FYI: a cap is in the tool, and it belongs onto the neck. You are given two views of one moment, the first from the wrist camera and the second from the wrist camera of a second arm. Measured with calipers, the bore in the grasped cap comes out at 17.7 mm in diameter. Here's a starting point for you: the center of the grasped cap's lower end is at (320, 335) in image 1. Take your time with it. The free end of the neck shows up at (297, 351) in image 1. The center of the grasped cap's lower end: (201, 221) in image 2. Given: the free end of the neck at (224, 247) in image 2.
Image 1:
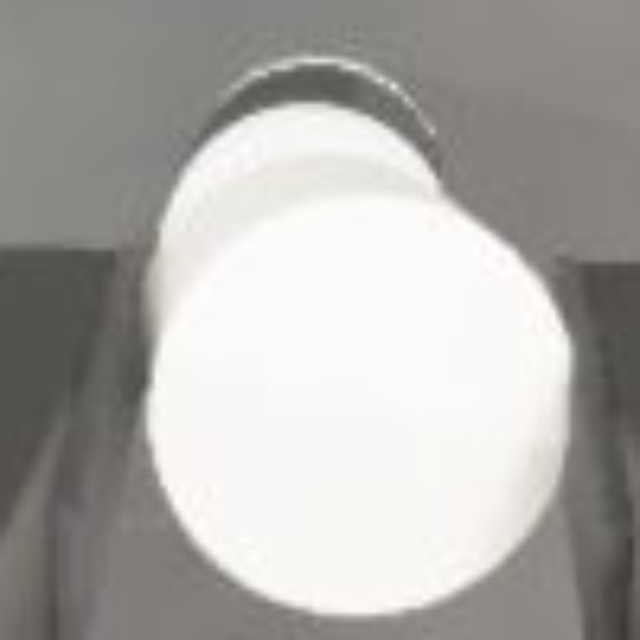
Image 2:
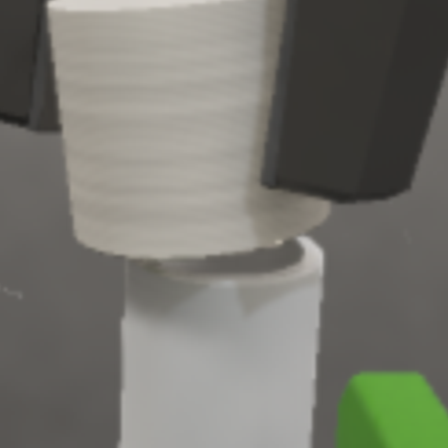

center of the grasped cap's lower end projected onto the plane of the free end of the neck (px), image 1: (321, 325)

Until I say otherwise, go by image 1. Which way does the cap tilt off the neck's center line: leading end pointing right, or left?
left

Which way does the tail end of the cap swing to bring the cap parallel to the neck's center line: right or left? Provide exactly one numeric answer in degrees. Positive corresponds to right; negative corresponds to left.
-7

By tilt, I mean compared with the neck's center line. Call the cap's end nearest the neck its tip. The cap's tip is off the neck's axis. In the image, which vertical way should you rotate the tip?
Up

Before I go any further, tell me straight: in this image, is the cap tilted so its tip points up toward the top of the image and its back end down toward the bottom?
No

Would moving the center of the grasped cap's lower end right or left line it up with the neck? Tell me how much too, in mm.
left, 1.4 mm

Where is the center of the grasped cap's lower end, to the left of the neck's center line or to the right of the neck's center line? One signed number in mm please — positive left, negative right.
-1.4

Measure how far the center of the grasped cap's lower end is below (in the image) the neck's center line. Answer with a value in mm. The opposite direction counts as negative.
-1.6

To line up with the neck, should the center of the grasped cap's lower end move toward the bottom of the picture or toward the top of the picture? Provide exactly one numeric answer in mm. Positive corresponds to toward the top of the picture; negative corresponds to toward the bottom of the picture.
-1.6
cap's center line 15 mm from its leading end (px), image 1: (352, 389)
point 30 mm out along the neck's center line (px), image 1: (280, 502)
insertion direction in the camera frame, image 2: [-0.03, 0.96, 0.29]
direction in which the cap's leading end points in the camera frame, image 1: [-0.12, -0.21, 0.97]
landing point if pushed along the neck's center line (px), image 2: (200, 248)
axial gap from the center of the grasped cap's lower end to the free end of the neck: 2.4 mm
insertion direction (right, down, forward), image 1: [0.01, -0.26, 0.97]
